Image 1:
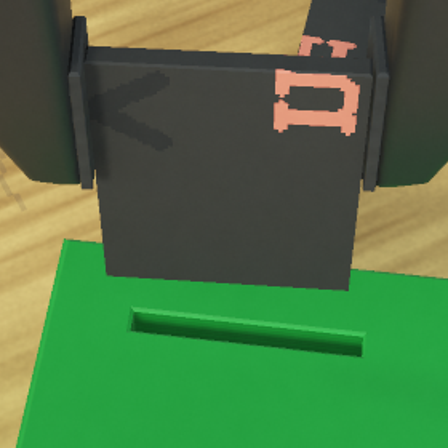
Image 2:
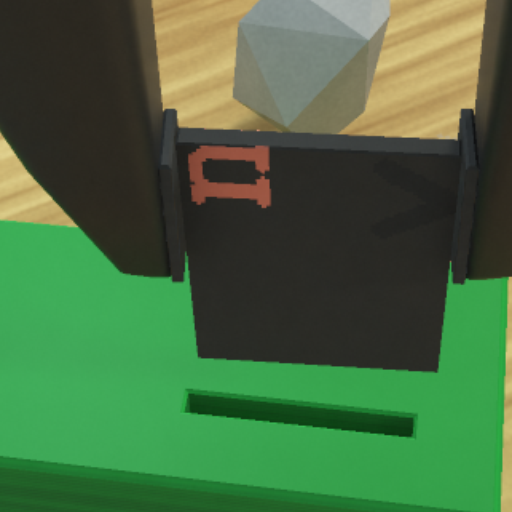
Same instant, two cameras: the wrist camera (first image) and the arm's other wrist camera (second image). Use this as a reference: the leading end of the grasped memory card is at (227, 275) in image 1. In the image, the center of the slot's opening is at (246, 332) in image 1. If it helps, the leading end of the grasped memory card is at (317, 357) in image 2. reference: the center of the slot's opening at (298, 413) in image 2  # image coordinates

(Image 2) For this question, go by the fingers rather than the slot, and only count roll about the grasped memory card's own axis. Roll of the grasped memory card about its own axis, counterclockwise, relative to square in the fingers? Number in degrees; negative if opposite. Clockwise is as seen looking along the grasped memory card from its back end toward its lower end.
-3

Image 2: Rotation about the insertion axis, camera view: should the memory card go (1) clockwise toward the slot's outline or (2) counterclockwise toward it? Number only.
1

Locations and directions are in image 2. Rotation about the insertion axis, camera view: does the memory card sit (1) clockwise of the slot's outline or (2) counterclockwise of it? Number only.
2
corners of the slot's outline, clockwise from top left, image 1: (133, 309), (363, 334), (362, 355), (130, 329)
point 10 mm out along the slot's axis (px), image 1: (247, 278)
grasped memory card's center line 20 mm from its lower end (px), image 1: (227, 150)
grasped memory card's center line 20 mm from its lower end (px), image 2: (317, 231)
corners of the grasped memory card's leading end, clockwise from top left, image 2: (200, 341), (437, 356), (437, 373), (198, 358)
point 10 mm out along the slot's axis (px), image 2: (297, 359)
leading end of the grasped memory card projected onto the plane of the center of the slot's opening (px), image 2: (317, 413)
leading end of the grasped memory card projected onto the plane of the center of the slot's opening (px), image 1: (226, 331)
